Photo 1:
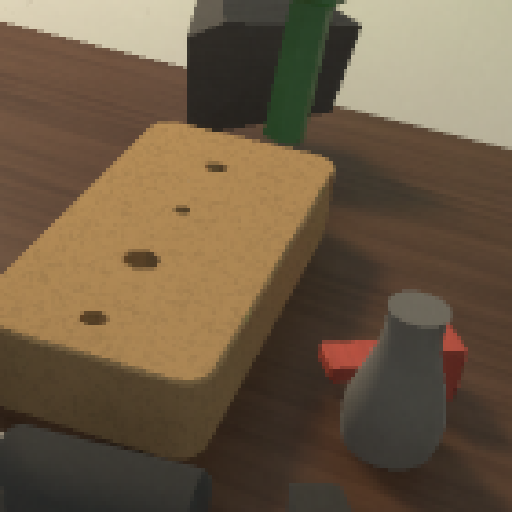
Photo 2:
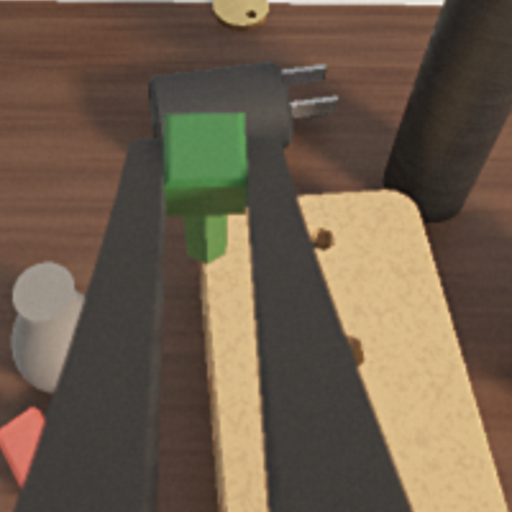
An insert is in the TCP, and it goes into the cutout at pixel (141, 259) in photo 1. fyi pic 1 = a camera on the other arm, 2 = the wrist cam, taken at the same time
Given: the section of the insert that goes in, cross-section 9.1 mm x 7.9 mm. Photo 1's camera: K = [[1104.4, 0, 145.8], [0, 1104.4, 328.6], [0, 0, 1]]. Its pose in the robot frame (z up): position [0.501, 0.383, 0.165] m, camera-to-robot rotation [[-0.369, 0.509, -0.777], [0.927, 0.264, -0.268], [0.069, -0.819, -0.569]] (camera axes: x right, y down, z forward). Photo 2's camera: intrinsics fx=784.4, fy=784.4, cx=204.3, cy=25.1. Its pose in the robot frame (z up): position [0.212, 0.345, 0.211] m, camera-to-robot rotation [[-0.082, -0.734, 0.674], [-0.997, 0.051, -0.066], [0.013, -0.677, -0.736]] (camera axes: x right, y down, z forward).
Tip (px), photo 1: (283, 137)
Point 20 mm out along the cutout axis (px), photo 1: (147, 188)
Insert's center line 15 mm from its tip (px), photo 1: (298, 68)
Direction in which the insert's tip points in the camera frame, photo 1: [-0.15, 0.87, 0.48]
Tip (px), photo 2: (206, 242)
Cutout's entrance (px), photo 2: (344, 352)
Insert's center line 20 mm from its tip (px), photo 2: (205, 203)
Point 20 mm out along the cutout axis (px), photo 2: (357, 318)
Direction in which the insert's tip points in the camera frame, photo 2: [0.01, 0.58, 0.82]
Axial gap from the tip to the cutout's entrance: 44 mm
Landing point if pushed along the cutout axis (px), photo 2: (203, 329)
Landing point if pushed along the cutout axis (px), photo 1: (257, 309)
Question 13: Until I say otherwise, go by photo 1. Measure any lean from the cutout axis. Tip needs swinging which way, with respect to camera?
Away from the camera.
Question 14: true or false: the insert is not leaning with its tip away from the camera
true
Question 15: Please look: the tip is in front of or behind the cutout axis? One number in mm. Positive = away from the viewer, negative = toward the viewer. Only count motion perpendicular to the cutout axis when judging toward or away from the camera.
-17
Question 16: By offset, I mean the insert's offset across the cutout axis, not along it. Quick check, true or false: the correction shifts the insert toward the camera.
False
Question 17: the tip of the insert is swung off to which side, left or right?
left
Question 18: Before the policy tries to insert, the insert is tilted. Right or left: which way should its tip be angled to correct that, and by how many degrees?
Right, 4 degrees
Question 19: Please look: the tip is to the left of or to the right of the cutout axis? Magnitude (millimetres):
29 mm right
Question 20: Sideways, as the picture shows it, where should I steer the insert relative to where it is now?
Further left
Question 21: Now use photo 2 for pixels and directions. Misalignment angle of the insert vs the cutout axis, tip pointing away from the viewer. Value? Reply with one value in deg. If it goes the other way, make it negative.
7
